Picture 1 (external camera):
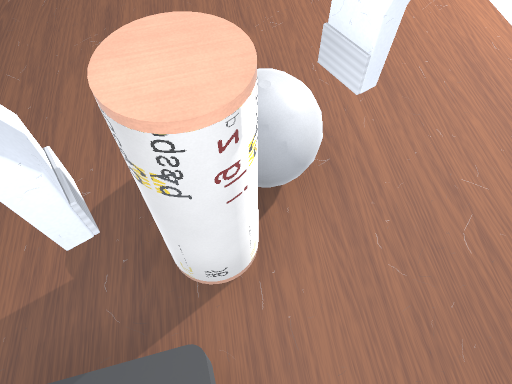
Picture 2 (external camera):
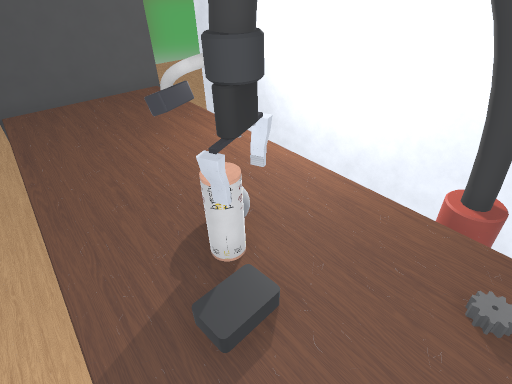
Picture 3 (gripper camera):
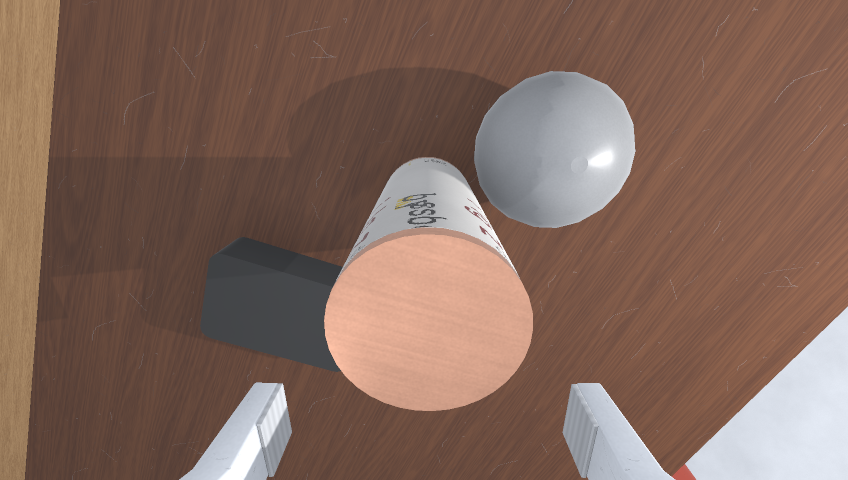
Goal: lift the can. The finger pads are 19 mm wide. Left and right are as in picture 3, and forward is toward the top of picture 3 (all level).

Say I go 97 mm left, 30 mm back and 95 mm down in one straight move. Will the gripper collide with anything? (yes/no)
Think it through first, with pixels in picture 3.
Path of the gripper's tip: (426, 408) to (262, 315)
Height above the table: 128 mm to 34 mm
Nothing is in the way.
Answer: no
